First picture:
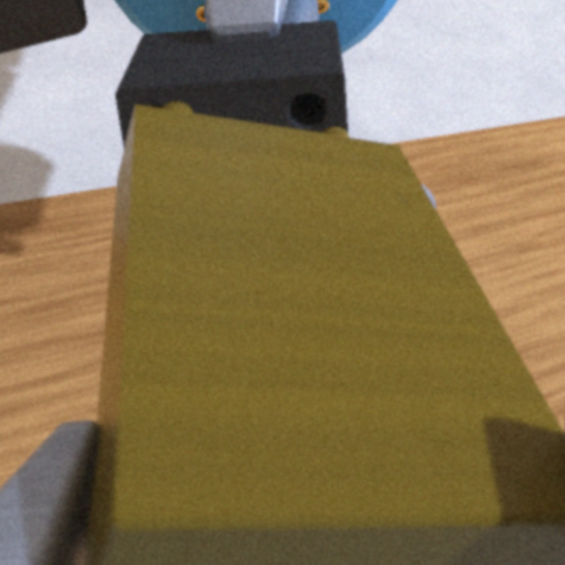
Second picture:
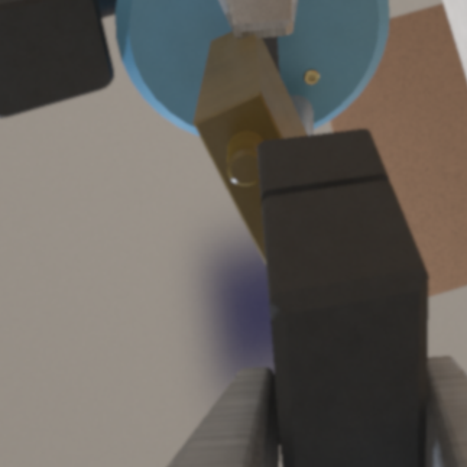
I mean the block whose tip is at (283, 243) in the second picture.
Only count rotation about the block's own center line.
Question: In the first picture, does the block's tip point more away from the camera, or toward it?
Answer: Away
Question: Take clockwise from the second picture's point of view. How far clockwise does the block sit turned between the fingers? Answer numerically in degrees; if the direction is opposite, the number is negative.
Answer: -20
